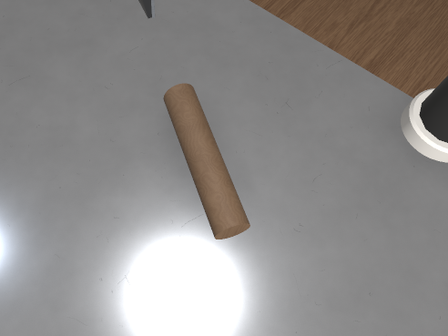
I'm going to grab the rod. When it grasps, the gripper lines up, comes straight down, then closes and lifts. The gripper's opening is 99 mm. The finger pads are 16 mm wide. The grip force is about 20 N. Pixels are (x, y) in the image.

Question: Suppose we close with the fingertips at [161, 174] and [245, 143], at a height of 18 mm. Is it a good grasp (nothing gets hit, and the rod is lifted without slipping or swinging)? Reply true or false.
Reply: true
